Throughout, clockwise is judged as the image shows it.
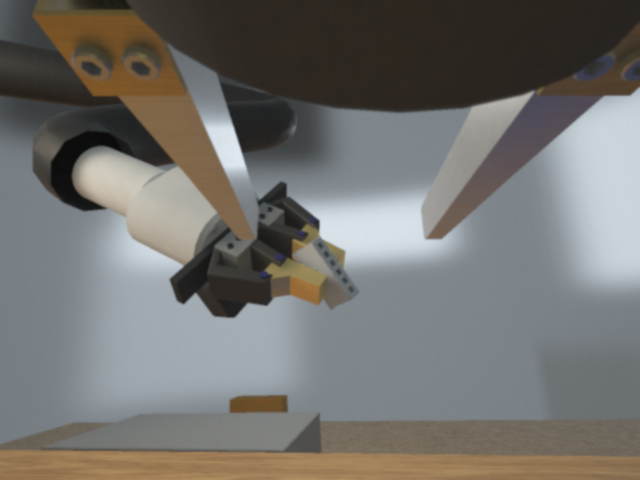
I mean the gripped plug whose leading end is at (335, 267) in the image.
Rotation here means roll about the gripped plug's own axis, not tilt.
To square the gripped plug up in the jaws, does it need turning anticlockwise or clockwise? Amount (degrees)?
12 deg anticlockwise
